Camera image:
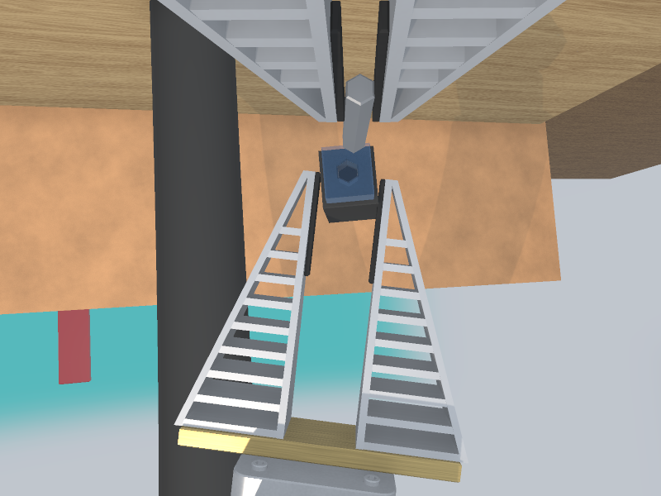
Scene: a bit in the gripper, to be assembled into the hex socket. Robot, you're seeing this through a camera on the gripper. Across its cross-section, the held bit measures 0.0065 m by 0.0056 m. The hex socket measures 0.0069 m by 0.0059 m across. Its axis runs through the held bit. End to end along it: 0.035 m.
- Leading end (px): (353, 141)
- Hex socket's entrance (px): (347, 170)
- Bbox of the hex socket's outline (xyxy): [337, 160, 357, 180]
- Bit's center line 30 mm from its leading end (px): (359, 98)
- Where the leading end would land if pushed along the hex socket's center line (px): (354, 165)
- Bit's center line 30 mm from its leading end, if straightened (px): (351, 98)
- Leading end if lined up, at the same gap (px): (345, 147)

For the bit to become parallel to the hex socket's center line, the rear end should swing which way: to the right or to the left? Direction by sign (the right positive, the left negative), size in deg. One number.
-3

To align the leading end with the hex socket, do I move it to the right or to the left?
Left

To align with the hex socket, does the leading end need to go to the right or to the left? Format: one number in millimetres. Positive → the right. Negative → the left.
-2

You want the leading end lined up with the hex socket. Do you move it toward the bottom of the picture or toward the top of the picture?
Down

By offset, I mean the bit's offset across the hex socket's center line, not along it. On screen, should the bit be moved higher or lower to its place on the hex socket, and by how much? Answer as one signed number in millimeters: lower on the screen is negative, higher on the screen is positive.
-2 mm

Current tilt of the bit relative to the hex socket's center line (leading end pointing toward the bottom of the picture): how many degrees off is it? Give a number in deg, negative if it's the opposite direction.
0

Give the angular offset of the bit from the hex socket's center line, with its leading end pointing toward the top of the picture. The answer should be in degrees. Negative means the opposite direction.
0
